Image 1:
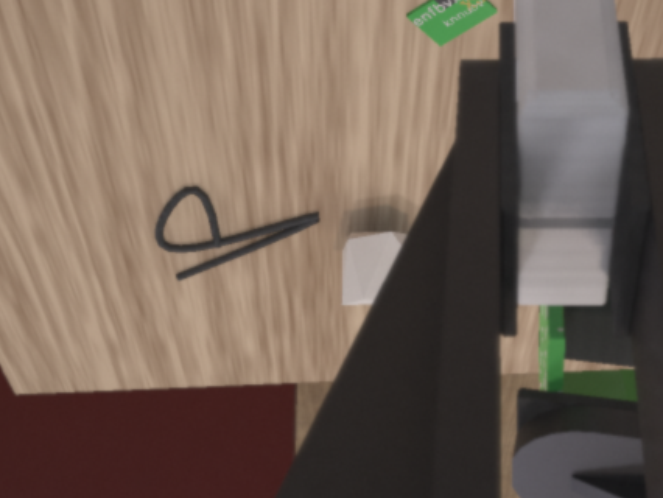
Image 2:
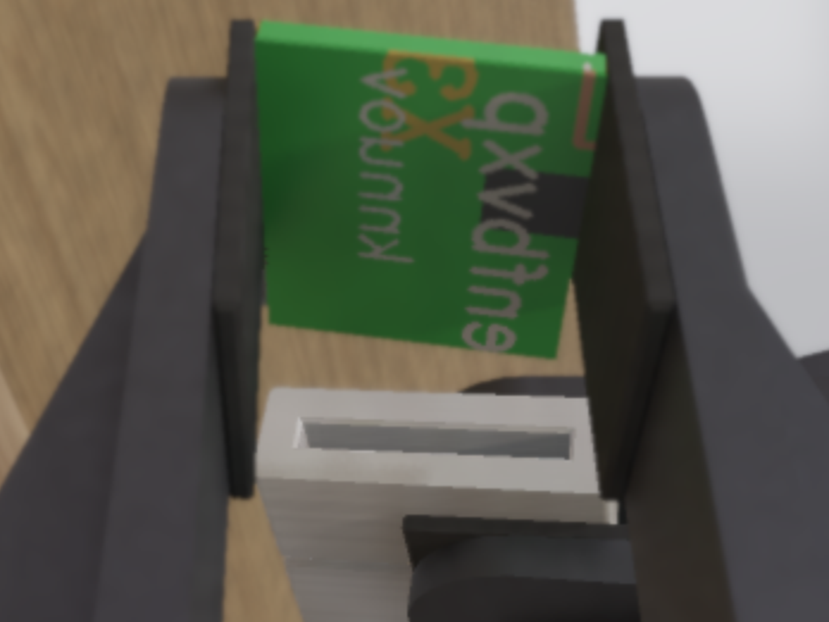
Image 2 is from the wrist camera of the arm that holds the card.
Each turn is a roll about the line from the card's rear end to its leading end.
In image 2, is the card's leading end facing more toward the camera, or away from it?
away

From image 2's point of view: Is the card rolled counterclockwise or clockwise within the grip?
clockwise

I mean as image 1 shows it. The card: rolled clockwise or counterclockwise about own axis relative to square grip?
counterclockwise
